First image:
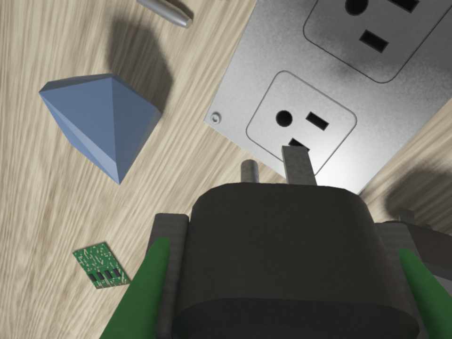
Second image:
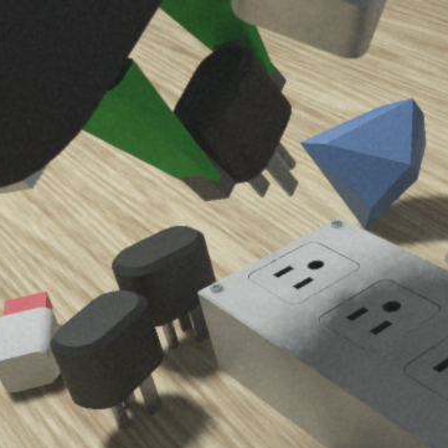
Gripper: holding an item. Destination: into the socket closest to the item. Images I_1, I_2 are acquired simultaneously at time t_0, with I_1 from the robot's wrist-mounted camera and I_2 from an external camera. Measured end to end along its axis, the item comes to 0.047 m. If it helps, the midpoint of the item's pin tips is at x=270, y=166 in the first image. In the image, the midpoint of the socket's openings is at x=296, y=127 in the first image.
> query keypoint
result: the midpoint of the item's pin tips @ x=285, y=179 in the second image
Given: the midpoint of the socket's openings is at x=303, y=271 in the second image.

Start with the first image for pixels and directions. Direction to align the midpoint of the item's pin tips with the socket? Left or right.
left

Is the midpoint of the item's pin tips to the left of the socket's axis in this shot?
no

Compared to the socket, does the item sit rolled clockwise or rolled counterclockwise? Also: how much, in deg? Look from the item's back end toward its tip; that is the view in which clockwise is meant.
22.2 degrees counterclockwise

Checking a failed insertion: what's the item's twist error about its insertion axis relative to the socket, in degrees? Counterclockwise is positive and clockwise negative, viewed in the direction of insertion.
22.2°

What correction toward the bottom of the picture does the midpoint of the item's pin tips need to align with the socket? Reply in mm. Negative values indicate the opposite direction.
+2

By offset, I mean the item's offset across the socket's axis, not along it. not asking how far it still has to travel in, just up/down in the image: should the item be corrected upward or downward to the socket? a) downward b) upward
a

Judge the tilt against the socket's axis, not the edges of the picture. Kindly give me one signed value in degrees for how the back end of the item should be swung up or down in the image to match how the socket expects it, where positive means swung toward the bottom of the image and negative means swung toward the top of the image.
-12.5°
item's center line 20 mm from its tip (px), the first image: x=277, y=221
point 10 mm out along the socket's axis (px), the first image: x=289, y=134
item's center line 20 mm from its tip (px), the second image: x=254, y=142
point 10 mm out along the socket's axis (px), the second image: x=299, y=249
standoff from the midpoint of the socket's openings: 42 mm
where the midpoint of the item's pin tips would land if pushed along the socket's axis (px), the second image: x=304, y=277
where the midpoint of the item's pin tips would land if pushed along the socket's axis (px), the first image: x=306, y=123

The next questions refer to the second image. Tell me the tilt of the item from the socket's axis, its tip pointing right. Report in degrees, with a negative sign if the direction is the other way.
+22.7

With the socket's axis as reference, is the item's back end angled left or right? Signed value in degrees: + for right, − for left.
-22.7

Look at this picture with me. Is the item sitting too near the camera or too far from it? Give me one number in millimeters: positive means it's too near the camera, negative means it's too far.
+4 mm
